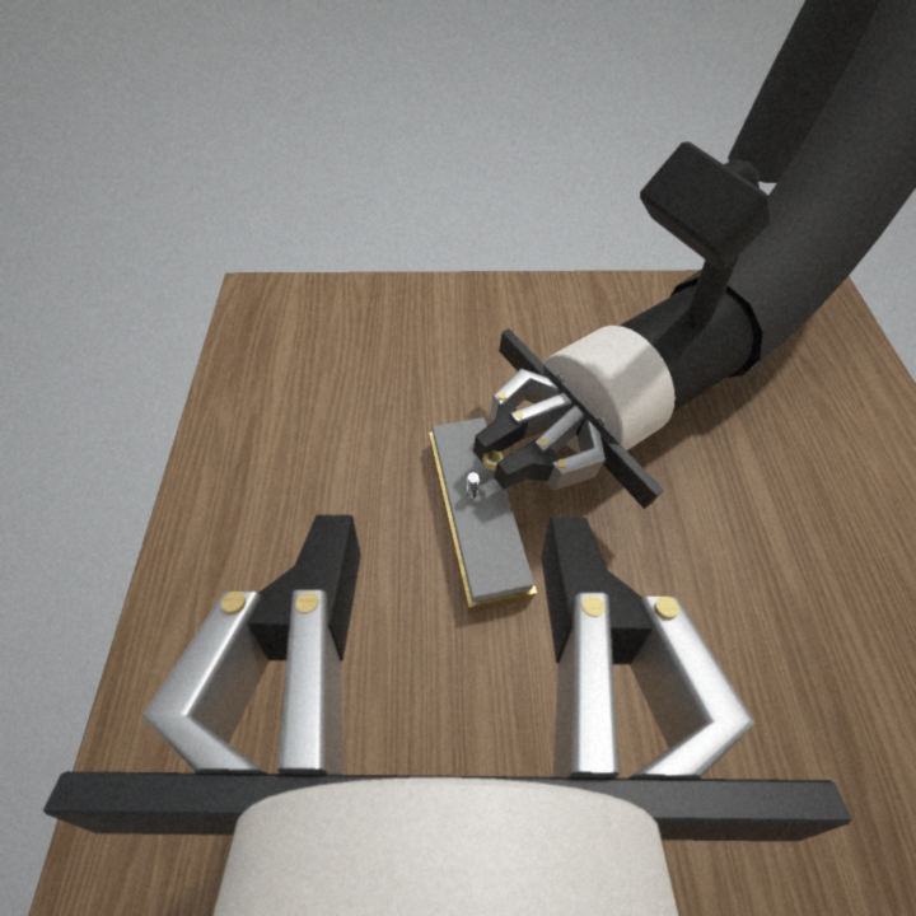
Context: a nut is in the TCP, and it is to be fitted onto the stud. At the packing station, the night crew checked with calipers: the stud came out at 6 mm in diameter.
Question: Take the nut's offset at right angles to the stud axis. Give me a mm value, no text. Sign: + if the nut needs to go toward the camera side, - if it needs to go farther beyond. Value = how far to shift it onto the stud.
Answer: 8.9

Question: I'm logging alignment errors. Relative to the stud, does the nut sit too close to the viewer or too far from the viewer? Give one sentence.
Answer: It sits too far from the viewer.

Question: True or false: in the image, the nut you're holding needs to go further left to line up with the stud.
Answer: True

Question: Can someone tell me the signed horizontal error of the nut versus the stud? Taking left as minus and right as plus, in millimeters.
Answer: +9.1 mm

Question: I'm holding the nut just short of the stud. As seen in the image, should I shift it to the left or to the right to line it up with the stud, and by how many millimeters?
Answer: To the left, 9.1 mm
